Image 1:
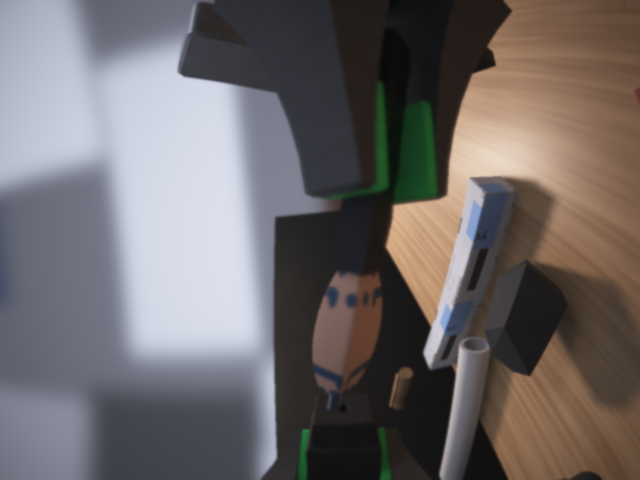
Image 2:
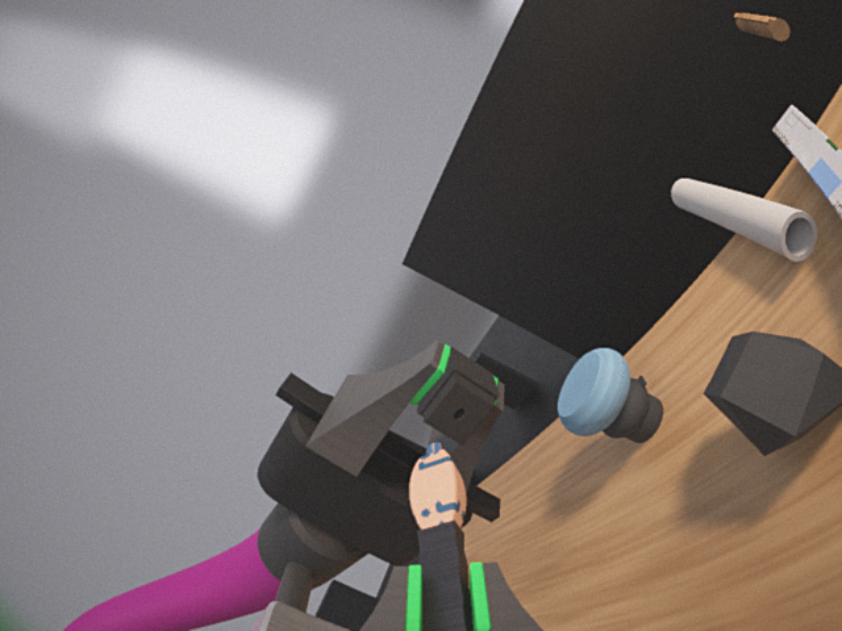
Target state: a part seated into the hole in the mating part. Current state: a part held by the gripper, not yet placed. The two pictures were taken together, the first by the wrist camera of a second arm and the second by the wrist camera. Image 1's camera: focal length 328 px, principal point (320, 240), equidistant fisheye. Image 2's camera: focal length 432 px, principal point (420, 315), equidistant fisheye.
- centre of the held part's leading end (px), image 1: (334, 406)
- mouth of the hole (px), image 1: (343, 407)
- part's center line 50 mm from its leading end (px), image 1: (376, 150)
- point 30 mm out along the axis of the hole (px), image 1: (340, 283)
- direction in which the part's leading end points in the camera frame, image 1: [-0.14, 0.98, 0.13]
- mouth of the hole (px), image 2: (459, 414)
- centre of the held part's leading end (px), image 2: (433, 445)
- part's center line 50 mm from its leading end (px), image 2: (447, 614)
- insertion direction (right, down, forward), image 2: [0.04, -0.24, 0.97]
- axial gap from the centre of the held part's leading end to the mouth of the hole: 6 mm
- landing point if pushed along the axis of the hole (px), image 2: (434, 435)
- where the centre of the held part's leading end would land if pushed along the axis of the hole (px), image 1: (334, 428)

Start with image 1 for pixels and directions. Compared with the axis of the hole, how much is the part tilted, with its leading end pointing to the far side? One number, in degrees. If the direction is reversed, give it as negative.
+8.1

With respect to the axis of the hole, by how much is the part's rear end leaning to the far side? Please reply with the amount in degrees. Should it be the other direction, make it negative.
-8.1

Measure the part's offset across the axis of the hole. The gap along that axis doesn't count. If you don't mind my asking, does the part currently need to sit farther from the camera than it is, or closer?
farther

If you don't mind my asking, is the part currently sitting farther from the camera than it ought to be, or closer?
closer

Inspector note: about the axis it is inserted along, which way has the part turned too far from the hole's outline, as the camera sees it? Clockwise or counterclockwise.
clockwise

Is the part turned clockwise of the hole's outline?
Yes.

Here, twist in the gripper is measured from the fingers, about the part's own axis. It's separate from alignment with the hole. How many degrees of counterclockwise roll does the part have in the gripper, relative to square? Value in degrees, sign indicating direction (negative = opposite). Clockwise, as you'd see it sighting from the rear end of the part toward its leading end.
+21.2

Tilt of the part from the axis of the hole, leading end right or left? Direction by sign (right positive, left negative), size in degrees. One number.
-10.2

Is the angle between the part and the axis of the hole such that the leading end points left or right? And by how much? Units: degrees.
left, 10.2°

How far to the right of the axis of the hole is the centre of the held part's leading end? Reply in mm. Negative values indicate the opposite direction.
-2

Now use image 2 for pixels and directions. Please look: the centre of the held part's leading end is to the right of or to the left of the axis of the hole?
left

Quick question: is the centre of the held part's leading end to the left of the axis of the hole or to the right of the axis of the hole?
left
